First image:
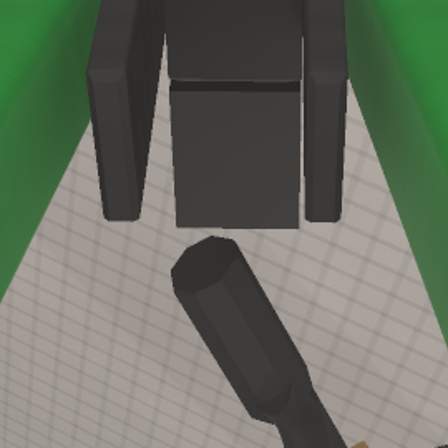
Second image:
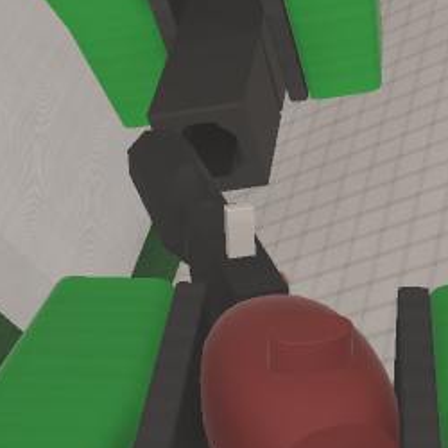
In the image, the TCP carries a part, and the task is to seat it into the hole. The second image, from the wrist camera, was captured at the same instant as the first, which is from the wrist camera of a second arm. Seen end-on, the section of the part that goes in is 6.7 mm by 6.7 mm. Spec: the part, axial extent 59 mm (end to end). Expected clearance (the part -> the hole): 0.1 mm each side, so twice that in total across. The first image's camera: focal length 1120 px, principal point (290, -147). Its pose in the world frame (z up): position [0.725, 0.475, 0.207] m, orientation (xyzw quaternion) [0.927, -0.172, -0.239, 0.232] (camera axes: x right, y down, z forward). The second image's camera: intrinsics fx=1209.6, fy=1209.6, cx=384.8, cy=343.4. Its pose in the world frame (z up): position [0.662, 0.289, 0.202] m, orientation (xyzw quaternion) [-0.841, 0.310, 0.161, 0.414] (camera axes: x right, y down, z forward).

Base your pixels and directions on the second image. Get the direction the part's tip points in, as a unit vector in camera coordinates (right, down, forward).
[-0.35, -0.50, 0.79]

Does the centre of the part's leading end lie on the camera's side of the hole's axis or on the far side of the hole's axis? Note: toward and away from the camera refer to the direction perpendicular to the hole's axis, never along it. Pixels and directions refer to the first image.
Camera's side

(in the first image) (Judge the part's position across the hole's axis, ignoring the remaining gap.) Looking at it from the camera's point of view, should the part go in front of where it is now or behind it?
behind

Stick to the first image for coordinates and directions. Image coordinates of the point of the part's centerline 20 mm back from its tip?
(287, 404)

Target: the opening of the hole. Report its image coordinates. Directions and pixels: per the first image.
(240, 186)

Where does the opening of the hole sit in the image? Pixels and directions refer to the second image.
(208, 153)

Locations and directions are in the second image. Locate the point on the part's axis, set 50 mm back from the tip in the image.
(298, 412)

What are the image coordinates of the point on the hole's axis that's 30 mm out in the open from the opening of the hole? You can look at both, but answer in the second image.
(162, 324)

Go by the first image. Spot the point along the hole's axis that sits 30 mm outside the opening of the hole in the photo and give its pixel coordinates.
(244, 396)

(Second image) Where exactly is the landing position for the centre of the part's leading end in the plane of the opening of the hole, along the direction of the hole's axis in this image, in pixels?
(168, 128)

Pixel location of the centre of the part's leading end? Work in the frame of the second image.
(159, 157)

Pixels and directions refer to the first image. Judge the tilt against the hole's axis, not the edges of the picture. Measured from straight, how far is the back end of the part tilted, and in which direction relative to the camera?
6°, toward the camera

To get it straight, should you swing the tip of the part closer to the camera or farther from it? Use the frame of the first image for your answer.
closer

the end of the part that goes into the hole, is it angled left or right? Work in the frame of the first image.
left

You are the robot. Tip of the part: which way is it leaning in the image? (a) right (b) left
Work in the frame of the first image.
b

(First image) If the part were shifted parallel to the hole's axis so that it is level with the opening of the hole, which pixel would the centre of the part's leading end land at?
(201, 216)

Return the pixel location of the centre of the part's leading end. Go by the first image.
(203, 263)

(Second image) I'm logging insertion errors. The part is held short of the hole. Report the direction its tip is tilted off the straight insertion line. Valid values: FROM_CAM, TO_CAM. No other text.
FROM_CAM
